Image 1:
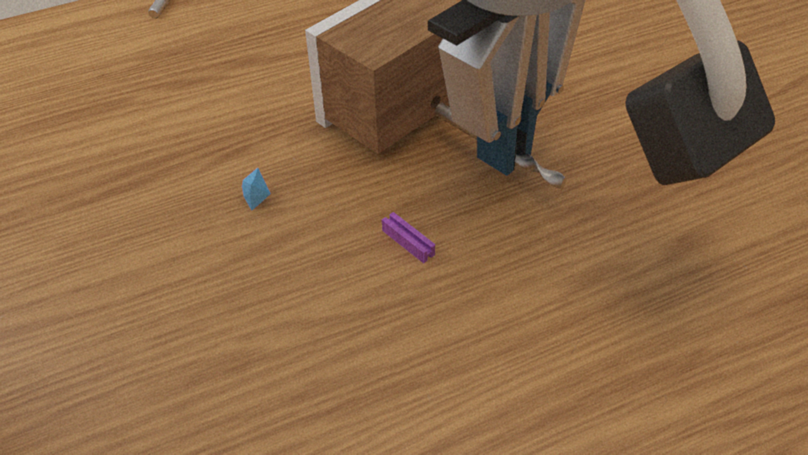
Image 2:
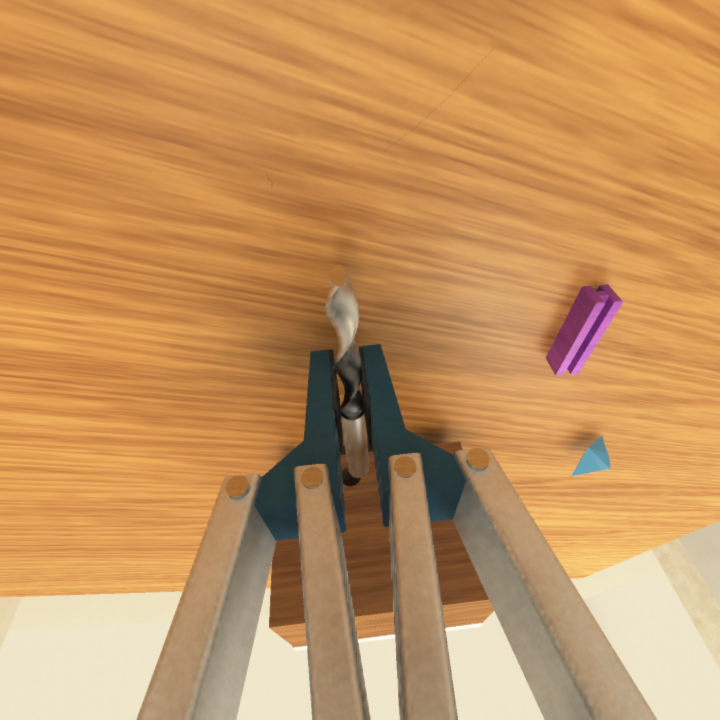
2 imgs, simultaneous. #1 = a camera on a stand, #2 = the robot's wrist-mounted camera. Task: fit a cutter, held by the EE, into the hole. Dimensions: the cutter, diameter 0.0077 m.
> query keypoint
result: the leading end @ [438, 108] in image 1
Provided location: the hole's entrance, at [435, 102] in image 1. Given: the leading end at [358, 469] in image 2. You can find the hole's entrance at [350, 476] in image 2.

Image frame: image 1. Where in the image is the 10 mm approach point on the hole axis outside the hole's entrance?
[448, 109]
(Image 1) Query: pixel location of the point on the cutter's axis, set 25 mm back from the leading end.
[472, 128]
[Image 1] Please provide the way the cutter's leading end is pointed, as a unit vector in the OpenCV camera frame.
[-0.71, -0.50, 0.50]
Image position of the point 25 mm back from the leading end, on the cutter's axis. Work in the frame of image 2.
[354, 433]
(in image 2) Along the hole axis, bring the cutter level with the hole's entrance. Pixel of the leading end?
[359, 475]
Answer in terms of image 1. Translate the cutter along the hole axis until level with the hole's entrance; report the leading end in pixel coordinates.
[431, 104]
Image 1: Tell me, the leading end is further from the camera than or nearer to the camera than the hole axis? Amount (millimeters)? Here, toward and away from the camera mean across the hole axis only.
nearer, 2.3 mm
